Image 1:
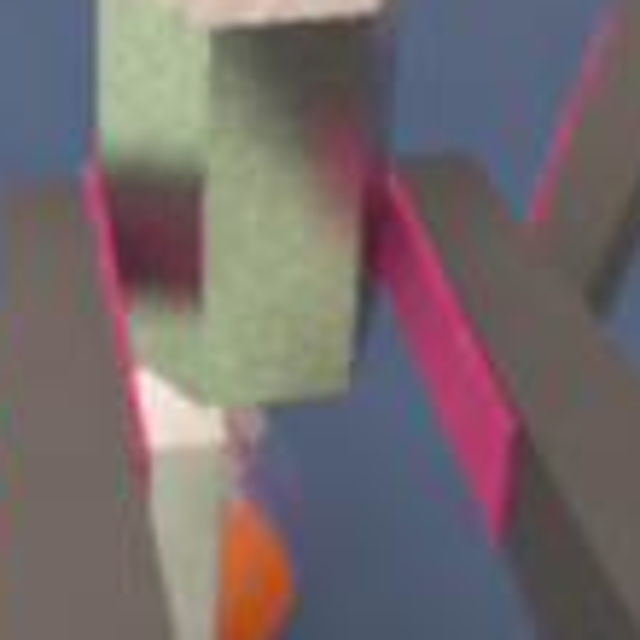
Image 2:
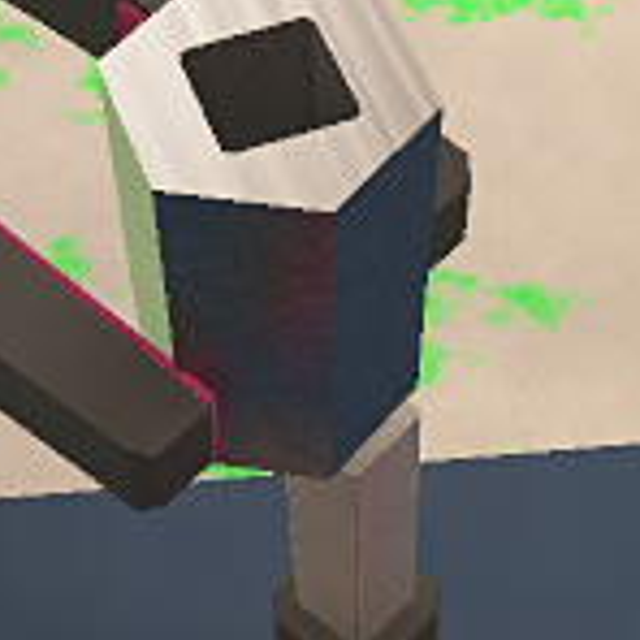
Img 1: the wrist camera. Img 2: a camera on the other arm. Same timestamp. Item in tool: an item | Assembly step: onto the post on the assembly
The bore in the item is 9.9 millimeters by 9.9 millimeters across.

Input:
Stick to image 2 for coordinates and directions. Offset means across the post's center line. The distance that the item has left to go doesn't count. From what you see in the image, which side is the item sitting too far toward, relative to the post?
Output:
The left
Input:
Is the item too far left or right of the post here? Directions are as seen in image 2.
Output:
left
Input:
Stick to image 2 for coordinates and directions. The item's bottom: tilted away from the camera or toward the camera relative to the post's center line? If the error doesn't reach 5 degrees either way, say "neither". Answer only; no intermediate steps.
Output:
neither
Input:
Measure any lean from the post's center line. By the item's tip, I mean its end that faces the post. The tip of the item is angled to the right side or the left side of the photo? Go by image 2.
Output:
It is angled to the left side.
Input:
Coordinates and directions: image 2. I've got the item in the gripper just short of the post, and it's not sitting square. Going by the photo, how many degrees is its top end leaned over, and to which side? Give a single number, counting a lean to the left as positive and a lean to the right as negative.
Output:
-2°
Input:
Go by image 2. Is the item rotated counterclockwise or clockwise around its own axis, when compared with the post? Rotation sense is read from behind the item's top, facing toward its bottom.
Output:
clockwise
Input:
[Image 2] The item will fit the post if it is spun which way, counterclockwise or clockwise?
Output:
counterclockwise
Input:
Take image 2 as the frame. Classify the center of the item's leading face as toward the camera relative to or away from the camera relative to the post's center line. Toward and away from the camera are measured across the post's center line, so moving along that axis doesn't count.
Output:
toward
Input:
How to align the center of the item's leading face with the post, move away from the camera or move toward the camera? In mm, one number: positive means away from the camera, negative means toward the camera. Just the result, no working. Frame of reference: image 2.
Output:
2.2
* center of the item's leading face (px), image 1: [241, 321]
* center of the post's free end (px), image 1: [163, 406]
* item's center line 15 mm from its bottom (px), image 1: [247, 165]
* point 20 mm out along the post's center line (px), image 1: [170, 215]
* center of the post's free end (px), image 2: [350, 416]
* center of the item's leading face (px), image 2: [279, 370]
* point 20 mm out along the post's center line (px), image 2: [345, 275]
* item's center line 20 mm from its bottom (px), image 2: [273, 214]
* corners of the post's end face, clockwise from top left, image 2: [276, 419], [347, 356], [424, 412], [353, 479]
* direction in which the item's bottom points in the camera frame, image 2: [-0.01, 0.47, 0.88]
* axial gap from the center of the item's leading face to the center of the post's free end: 10.8 mm
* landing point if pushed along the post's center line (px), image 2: [286, 441]
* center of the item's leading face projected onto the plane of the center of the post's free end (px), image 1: [235, 422]
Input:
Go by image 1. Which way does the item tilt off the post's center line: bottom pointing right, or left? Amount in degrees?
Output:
1 degree right
